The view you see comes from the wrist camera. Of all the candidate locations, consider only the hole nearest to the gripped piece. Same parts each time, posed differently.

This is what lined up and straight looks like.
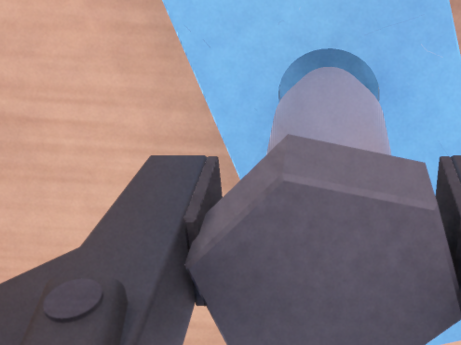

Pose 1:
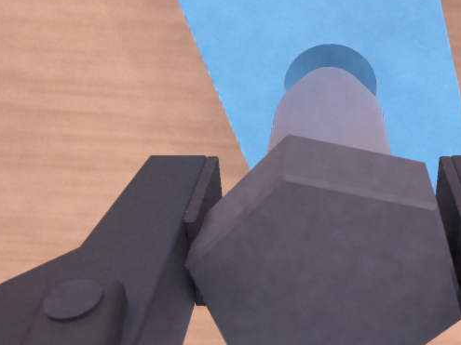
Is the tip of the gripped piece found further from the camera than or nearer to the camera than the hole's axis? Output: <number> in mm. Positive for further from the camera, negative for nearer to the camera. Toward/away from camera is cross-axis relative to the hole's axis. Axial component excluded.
-2.3

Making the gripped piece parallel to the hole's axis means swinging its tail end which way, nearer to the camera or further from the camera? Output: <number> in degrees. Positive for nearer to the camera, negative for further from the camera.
0

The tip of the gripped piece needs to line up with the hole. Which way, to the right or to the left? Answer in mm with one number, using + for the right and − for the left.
+0.3
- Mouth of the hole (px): (330, 88)
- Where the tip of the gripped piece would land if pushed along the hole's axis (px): (328, 77)

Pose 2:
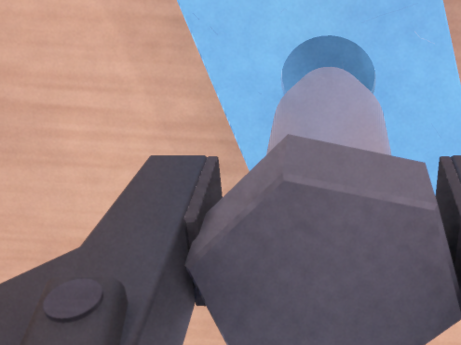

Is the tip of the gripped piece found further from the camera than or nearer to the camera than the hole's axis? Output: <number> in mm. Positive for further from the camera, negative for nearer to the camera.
0.0

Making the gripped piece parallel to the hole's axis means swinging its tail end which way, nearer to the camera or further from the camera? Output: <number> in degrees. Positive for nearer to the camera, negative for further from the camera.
0

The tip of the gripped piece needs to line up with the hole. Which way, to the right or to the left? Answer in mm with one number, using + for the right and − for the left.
-0.1
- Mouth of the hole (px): (328, 81)
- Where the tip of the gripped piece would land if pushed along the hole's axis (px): (329, 81)

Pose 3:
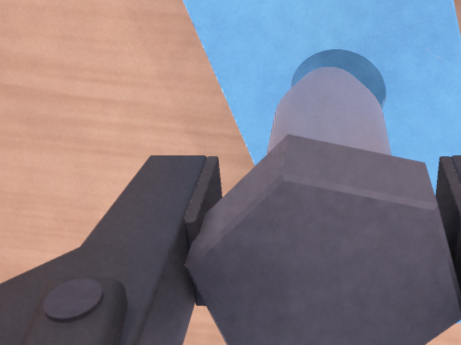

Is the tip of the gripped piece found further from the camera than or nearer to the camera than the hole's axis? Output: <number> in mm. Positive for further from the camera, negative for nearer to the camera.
-2.1

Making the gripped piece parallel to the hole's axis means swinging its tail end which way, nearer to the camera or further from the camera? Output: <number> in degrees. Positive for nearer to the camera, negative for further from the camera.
-5

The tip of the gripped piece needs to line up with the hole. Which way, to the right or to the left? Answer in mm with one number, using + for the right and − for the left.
+1.5
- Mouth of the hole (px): (337, 93)
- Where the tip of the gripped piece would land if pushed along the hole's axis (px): (332, 83)

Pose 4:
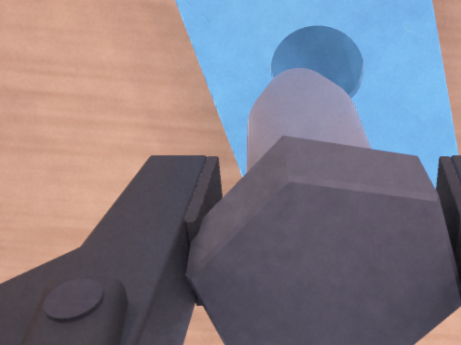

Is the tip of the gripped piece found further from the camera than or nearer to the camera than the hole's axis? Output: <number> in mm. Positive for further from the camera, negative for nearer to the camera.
+1.2

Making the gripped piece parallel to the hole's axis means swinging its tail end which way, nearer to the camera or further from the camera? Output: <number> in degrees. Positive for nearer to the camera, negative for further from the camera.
0

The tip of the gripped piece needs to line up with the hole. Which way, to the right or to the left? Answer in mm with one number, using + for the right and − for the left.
+3.9
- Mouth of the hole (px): (317, 70)
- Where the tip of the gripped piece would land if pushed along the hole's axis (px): (298, 76)
